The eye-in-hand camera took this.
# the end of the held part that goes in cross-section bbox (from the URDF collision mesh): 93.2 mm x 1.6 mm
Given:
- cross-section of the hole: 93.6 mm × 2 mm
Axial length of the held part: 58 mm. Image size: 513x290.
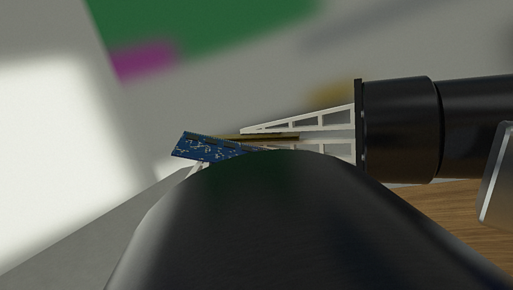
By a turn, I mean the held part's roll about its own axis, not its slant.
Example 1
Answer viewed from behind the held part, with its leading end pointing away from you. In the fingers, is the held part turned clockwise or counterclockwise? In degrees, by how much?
clockwise, 14.2°

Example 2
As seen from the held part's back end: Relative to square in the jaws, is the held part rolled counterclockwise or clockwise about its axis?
clockwise

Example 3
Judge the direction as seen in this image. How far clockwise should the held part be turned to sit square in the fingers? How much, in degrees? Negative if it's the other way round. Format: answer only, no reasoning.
-14.2

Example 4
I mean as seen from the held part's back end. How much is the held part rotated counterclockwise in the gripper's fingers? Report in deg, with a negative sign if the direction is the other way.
-14.2
